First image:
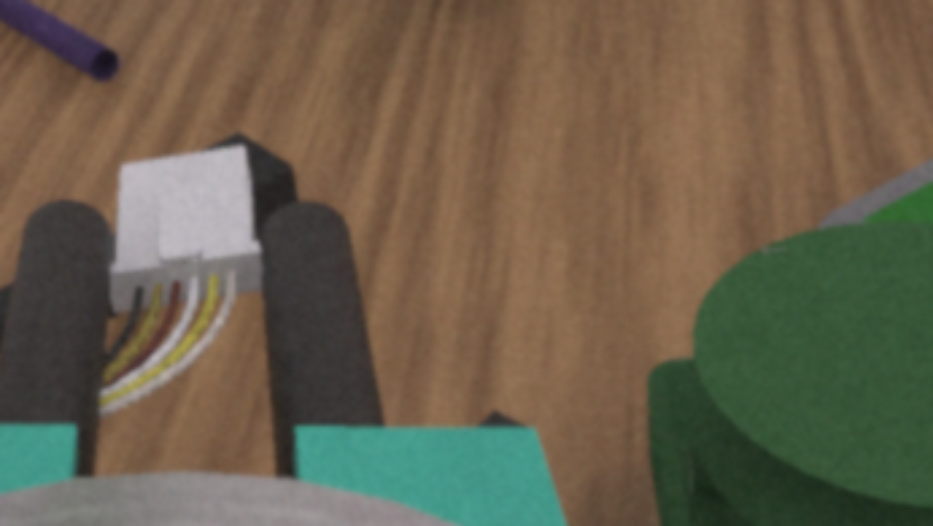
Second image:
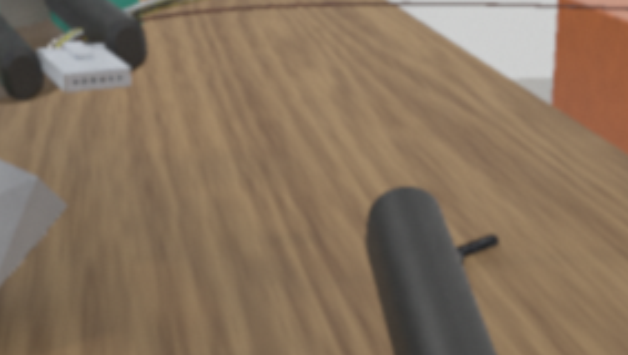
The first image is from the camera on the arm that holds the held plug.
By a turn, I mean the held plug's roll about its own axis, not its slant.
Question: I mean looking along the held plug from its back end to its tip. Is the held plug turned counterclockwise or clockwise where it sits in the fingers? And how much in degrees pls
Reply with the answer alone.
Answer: 11° counterclockwise
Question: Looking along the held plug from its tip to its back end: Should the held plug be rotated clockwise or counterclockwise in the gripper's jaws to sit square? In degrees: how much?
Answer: 11° counterclockwise
